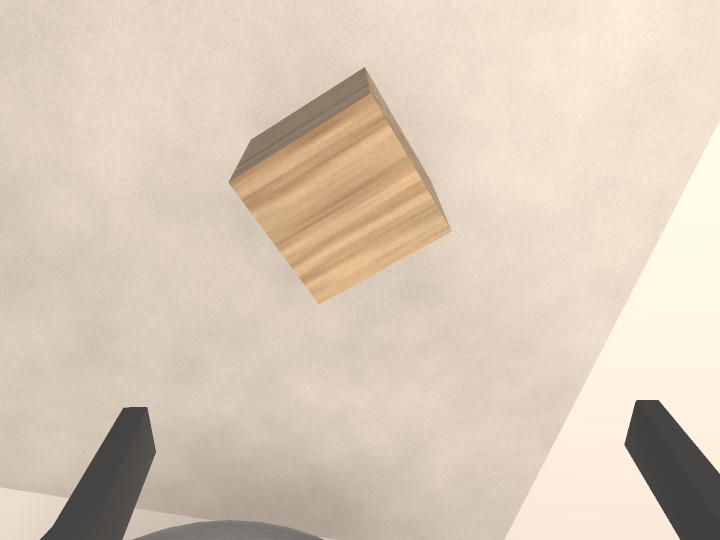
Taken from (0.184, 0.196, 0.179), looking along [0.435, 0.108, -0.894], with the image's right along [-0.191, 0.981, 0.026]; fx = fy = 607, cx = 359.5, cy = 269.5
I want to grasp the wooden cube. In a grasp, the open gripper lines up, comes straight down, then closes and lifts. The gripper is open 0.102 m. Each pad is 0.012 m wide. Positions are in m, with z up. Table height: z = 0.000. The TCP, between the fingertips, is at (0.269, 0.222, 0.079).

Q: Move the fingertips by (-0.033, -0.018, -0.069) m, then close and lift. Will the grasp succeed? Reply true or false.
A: true

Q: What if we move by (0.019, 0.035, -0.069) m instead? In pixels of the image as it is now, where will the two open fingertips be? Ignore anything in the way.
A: (315, 346) and (618, 343)

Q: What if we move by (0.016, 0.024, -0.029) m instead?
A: (271, 413) and (645, 408)
